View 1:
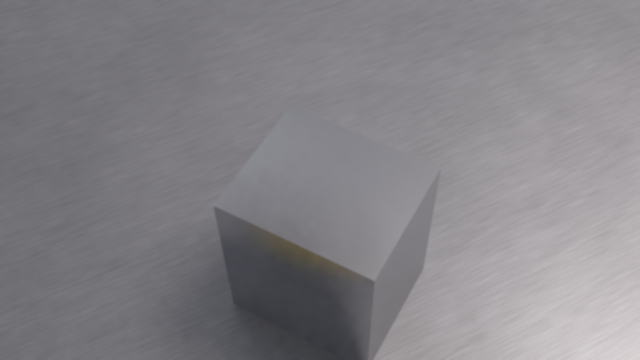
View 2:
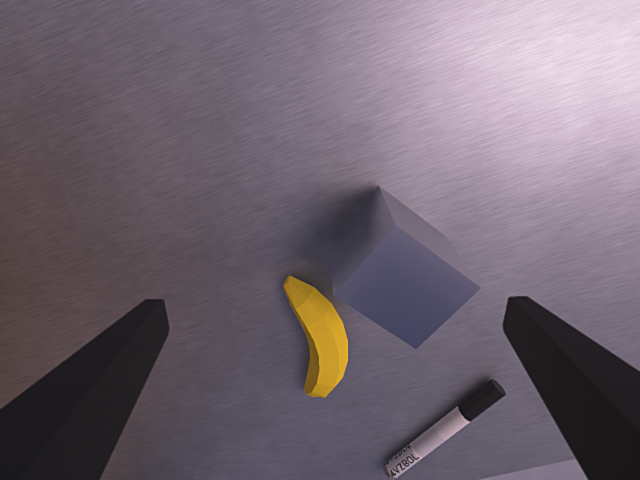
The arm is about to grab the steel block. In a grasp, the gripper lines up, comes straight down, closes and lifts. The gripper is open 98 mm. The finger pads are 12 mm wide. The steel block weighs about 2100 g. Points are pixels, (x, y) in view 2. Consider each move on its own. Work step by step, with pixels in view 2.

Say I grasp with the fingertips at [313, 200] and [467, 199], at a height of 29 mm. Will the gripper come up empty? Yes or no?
Way in: clear.
The fingers overlap it by 45 mm from their tips.
They meet a corner or a slope.
That's too steep for friction to hold.
Answer: Yes

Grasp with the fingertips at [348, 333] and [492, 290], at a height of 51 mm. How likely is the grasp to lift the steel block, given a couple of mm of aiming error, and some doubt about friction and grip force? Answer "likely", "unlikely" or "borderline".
Way in: clear.
The fingers overlap it by 23 mm from their tips.
They meet a corner or a slope.
That's too steep for friction to hold.
Answer: unlikely
